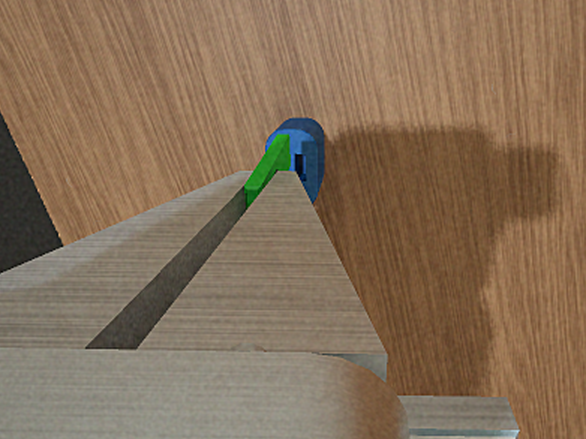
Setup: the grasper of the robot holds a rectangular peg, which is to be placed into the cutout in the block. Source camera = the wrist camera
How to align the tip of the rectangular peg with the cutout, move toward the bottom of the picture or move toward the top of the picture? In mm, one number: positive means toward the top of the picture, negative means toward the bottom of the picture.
-15

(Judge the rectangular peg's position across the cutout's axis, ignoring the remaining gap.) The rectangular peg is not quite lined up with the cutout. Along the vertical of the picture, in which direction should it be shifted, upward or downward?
Downward

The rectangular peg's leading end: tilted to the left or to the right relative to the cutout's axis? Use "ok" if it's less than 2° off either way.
ok

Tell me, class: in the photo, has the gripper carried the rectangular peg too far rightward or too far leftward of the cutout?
It has carried it too far leftward.

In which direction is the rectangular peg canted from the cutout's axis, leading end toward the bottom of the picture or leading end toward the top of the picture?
Up

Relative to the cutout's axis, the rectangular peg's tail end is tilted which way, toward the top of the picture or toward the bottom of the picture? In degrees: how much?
Down, 3°

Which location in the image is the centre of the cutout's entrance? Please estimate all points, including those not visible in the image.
(300, 167)

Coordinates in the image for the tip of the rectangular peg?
(284, 149)

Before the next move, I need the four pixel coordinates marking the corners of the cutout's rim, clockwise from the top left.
(294, 153), (305, 154), (306, 181), (295, 181)

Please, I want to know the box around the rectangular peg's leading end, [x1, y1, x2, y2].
[279, 135, 288, 162]

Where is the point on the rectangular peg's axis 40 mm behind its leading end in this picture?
(267, 182)

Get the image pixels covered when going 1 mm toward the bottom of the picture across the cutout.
2.1

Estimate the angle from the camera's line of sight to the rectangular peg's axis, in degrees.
17°

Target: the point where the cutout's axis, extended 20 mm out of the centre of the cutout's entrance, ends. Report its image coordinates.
(294, 179)

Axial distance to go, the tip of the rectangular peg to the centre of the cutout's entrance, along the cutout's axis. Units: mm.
31 mm

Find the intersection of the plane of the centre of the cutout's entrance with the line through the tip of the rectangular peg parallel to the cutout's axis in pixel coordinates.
(295, 135)
